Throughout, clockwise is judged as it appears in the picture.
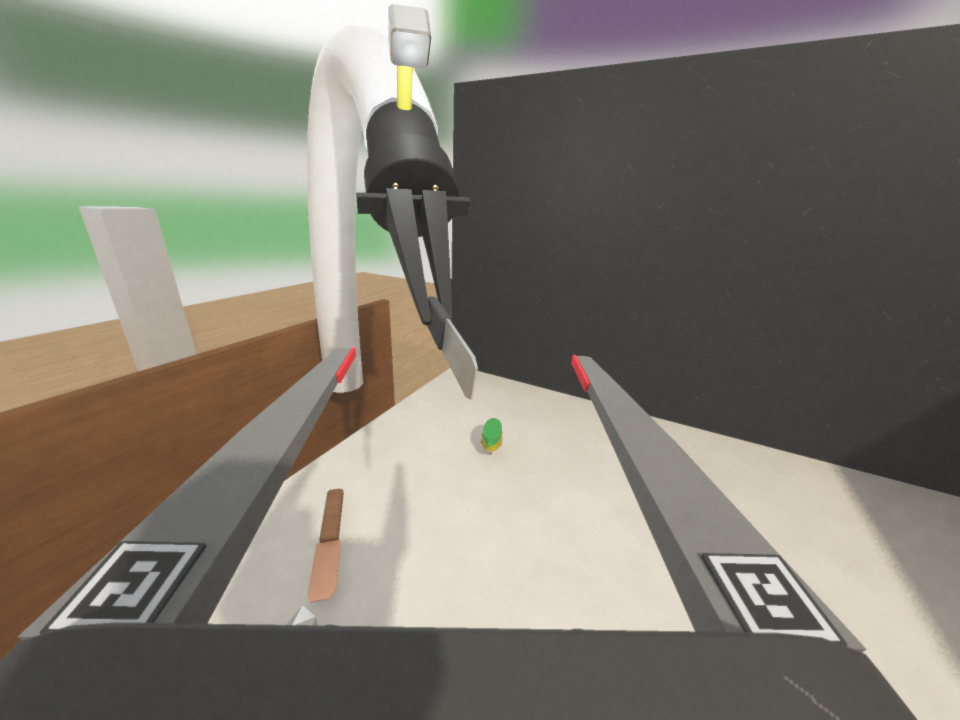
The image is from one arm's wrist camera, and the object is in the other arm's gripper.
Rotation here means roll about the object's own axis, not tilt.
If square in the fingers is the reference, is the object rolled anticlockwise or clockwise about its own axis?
clockwise
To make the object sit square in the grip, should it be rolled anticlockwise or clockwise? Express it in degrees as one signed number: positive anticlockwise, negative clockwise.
6
